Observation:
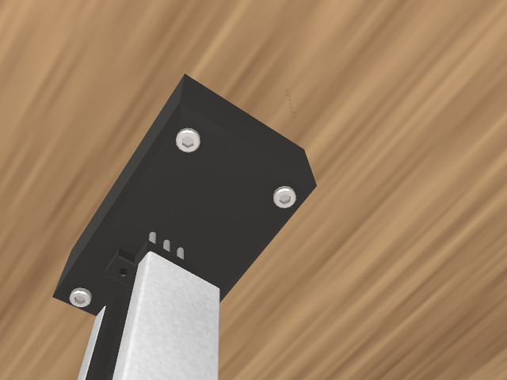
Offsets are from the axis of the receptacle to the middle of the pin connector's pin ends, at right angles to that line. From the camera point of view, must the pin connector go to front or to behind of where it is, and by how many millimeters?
To behind, 14.7 mm

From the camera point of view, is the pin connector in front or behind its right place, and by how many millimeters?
In front, 14.7 mm

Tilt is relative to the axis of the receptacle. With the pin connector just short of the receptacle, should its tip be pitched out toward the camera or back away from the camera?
Out toward the camera

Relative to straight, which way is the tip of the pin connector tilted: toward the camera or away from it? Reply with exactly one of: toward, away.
away

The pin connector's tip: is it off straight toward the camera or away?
Away, by 7°.

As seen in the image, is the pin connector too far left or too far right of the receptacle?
Too far right

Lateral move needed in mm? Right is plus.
-5.1 mm

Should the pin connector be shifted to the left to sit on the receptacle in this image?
Yes
